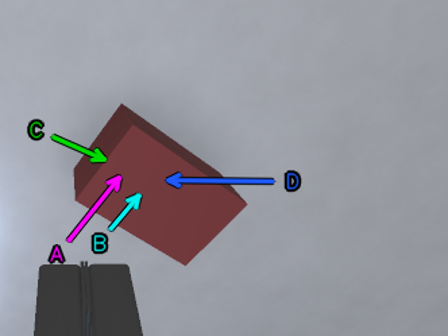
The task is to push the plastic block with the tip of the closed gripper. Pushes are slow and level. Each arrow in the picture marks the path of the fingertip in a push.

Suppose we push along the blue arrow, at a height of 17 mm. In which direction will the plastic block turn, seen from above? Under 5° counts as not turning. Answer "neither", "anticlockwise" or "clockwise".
neither

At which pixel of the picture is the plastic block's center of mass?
[153, 185]

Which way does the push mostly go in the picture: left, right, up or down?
left
